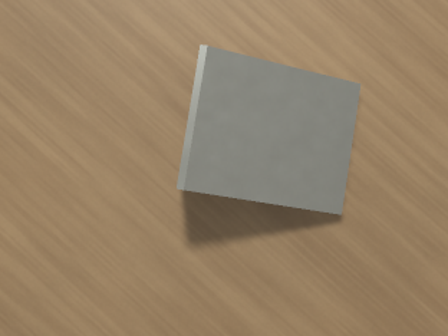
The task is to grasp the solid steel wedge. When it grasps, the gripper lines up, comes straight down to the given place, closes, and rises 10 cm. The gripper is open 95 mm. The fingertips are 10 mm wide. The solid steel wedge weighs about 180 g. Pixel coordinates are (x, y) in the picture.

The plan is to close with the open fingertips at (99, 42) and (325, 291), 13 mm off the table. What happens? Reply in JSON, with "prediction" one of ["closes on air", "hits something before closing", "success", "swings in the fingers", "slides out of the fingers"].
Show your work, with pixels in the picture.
Way in: clear.
The fingers overlap it by 8 mm from their tips.
They meet a corner or a slope.
That's too steep for friction to hold.
Answer: {"prediction": "slides out of the fingers"}
